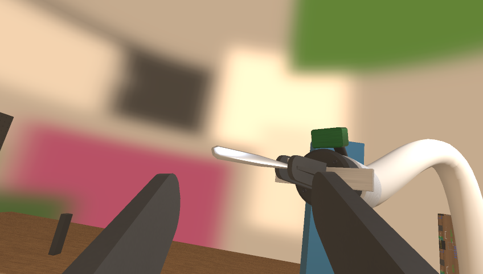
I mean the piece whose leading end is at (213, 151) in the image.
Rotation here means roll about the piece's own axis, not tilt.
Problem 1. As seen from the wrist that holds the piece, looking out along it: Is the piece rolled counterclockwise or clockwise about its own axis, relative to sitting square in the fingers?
clockwise
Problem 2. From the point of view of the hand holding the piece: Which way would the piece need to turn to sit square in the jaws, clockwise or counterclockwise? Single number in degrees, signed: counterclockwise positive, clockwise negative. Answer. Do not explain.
+28
